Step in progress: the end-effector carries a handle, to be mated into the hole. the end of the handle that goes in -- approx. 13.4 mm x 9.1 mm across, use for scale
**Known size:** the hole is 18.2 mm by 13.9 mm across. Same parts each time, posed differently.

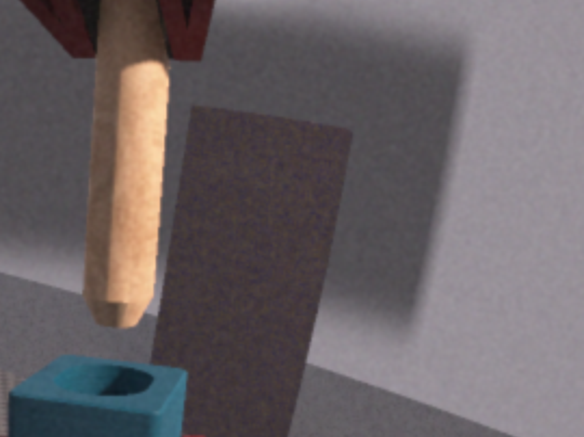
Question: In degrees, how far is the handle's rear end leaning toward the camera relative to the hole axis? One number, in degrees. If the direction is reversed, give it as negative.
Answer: 0.0
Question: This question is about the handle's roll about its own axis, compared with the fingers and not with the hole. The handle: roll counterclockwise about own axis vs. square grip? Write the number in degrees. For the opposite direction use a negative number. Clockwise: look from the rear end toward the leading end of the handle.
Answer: 0.0
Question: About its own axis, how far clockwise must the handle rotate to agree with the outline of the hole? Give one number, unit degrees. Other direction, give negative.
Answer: 0.0
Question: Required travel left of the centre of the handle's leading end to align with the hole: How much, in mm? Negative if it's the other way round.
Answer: 1
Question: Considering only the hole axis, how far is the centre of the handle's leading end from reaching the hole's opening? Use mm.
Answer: 9 mm

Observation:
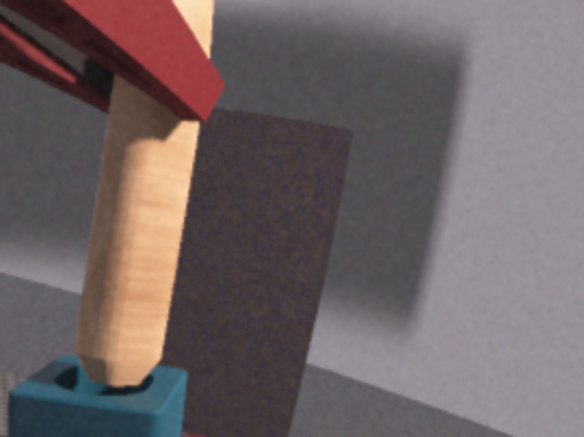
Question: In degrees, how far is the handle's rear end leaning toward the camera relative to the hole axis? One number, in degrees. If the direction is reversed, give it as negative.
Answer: -1.8
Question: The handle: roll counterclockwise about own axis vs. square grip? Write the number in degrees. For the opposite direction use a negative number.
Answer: -0.1
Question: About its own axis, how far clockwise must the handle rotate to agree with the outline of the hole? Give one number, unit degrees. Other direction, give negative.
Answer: -40.0
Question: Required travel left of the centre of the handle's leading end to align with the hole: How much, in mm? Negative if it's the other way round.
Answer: 1
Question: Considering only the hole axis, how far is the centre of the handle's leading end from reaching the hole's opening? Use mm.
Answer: 1 mm

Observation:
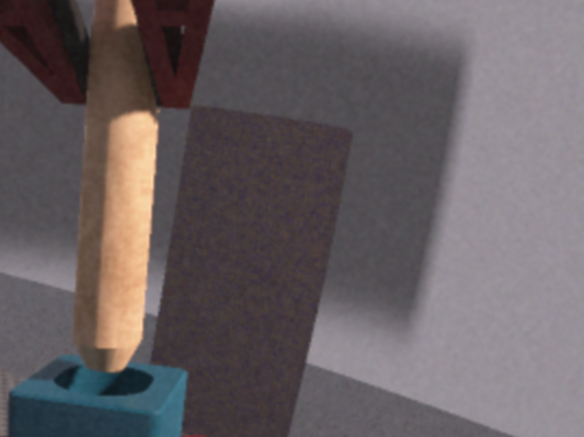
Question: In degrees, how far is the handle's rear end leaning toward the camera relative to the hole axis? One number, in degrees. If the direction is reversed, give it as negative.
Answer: 0.0
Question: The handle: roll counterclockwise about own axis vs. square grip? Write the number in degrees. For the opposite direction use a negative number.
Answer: 0.0
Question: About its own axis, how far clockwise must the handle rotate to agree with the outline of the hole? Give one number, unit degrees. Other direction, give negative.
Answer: 0.0
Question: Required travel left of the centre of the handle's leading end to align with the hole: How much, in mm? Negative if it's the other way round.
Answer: 0
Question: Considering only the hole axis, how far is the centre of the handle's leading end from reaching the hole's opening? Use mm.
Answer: 2 mm

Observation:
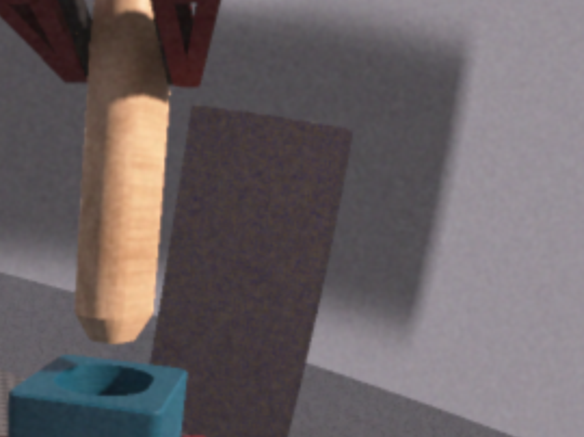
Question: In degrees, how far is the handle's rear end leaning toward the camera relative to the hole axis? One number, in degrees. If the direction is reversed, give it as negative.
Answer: 0.0
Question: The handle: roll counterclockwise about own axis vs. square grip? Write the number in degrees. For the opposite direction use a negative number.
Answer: -23.0
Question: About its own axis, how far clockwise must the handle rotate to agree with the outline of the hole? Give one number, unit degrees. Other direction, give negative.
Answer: -23.0
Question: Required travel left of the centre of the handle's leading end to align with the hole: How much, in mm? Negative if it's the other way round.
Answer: 1
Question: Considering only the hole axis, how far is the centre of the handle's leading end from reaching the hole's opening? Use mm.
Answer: 6 mm

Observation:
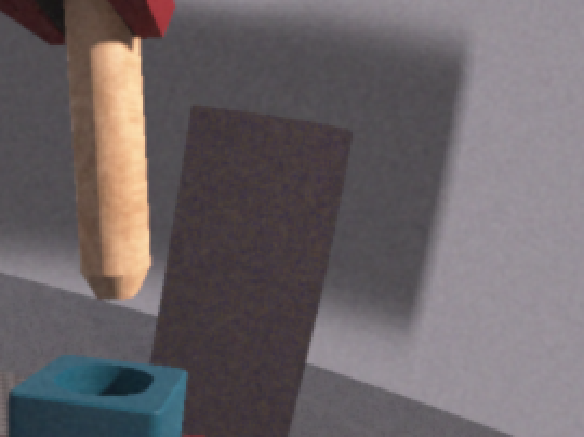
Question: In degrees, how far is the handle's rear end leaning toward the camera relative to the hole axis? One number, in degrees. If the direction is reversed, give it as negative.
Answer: 2.1
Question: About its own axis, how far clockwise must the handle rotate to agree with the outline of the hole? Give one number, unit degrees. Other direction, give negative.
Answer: -2.6
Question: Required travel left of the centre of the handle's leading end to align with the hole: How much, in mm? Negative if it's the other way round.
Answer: 1
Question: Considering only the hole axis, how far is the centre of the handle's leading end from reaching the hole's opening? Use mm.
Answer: 12 mm

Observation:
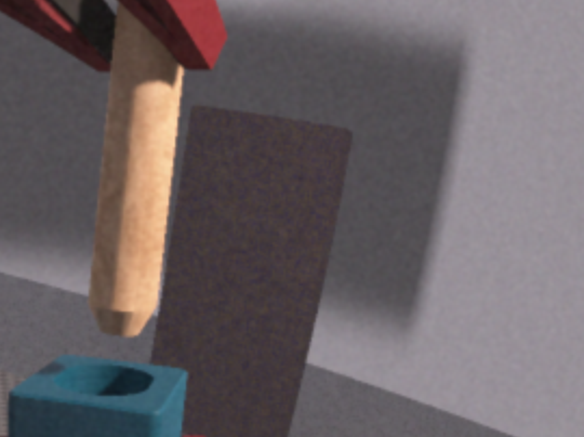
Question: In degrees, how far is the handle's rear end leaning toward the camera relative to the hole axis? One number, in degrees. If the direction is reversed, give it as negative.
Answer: 0.2
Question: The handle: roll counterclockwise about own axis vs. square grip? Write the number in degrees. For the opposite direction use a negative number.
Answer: 29.8
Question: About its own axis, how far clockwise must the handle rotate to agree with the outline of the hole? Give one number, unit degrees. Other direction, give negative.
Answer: 1.3
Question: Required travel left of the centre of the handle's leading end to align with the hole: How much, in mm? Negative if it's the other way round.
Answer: 2
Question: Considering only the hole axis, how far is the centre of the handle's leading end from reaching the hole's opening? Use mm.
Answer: 8 mm

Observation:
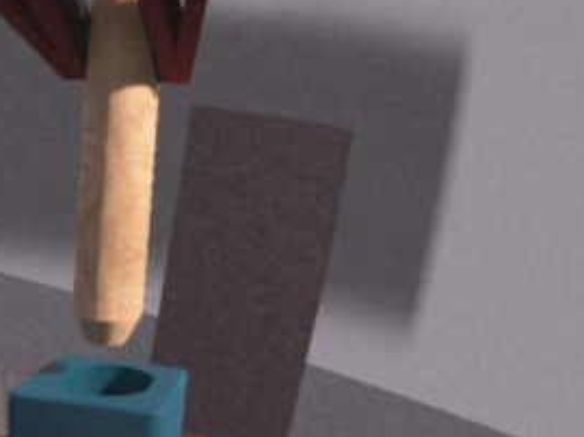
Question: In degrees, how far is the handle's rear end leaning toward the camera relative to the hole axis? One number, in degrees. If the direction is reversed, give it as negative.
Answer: 0.0
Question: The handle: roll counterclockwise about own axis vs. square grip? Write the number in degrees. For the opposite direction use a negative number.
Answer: 0.0
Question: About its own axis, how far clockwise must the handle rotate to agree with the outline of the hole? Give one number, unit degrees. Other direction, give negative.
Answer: 0.0
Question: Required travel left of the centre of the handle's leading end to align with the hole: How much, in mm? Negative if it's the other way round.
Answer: 0
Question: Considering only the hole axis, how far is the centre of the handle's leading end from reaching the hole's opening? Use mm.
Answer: 6 mm

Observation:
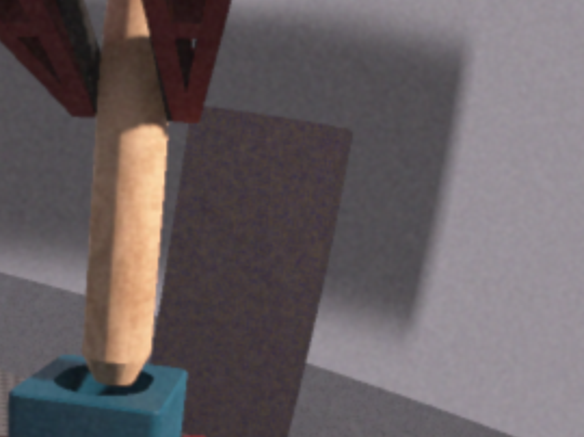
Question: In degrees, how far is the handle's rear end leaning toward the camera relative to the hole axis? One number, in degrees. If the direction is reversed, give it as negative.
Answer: 0.1
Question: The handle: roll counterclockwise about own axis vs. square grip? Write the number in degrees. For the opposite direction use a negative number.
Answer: 0.0
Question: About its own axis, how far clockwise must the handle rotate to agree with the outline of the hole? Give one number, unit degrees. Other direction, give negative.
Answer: 0.0
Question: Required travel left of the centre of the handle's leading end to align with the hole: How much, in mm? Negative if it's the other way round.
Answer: 2
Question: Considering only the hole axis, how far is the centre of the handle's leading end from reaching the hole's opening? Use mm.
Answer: 0 mm
